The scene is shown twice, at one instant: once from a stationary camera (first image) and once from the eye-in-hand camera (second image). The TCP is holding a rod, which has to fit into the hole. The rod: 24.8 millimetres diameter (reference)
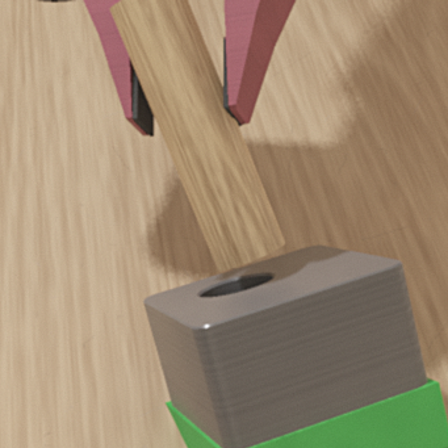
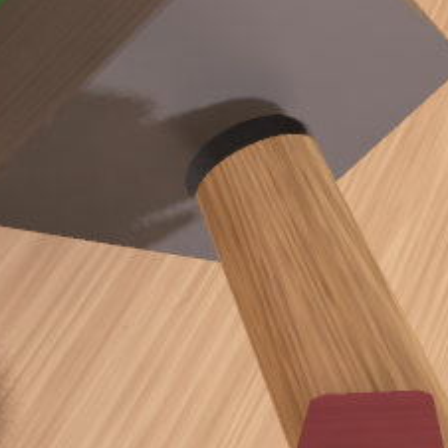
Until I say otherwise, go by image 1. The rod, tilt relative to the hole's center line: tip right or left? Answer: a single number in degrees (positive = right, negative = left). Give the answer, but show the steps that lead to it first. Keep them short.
Tip at x=251, y=256
50 mm back along its center line: x=195, y=118
If it were straight, that would be at x=215, y=111
The difference has a component of 21.1 px left
At about 3.01 px/mm, that's 21.1 / 3.01 = 7.0 mm
Its tail end leans asin(7.0 / 50) = 8° that way, so its tip points right
Answer: 8

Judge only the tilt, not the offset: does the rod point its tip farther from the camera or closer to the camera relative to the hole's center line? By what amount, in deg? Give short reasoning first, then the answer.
If it were straight, the rod would be seen about 81° from end-on
It's seen about 83° from end-on
Its tail end leans 83 - 81 = 2° farther from the camera, so its tip points closer to the camera
Answer: Closer, 2 degrees

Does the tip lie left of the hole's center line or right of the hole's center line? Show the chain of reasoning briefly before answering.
Tip at x=251, y=256, hole at x=236, y=284
Gap along the axis ≈ 8.6 mm
Pushed straight in, it lands at x=257, y=280
Its miss has a component of 22.0 px right
Scale that way ≈ 2.9 px/mm
Offset = 22.0 / 2.9 = 7.6 mm
Answer: Right

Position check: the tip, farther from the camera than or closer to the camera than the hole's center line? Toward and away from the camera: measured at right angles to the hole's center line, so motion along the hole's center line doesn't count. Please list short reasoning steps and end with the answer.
Image 1: tip at x=251, y=256, hole at x=236, y=284
Image 2: tip at x=259, y=173, hole at x=252, y=162
Let g be the gap along the axis, d the offset away from image 1's camera, and s the offset to the right in image 1
s ≈ 7.6 mm
In image 1 it looks 8.1 mm out along the axis: 0.98 g + 0.18 d = 8.1
In image 2 it looks 0.4 mm across the axis (right is positive): -0.97 d - 0.23 s = 0.4
Solving: g = 8.7 mm, d = -2.2 mm
Answer: Closer
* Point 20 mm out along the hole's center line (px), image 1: x=222, y=229
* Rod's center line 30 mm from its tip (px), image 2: x=324, y=320
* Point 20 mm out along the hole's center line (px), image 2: x=287, y=240
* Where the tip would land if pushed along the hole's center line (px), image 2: x=244, y=141

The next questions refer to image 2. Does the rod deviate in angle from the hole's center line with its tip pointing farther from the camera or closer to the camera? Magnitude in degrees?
Closer, 8 degrees
